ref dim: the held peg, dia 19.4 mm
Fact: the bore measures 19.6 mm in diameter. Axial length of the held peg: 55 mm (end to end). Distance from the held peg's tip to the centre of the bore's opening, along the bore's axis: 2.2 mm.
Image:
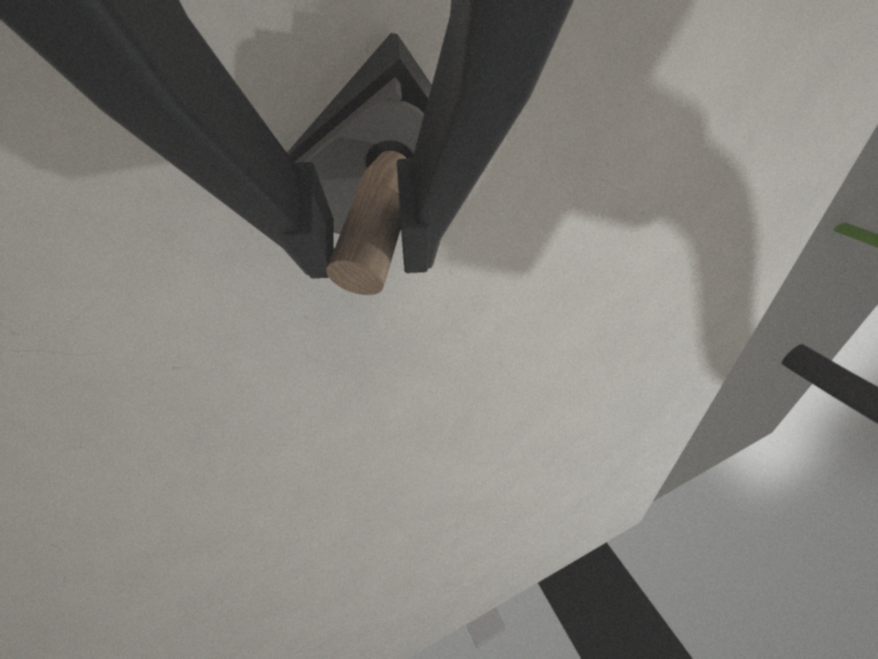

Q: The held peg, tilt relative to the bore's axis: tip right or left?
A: Right

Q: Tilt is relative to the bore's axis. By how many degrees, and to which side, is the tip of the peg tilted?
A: 16° to the right

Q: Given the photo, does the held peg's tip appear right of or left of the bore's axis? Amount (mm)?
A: 1 mm right

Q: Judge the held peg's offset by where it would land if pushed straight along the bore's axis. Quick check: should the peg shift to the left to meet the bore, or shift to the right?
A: It should shift to the left.

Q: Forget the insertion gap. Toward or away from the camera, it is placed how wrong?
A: Too much toward the camera

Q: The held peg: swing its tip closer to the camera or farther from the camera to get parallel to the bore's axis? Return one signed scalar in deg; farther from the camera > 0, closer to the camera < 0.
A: 9

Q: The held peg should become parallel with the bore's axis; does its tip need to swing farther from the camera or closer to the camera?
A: Farther
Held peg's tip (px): (394, 165)
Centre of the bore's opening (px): (390, 165)
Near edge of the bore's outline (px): (389, 141)
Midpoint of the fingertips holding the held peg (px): (368, 244)
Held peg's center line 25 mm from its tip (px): (377, 212)
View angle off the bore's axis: 33°
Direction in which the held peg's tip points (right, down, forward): [0.19, -0.87, 0.45]
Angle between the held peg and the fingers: 80°
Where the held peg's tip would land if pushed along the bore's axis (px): (394, 162)
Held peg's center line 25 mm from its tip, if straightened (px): (396, 205)
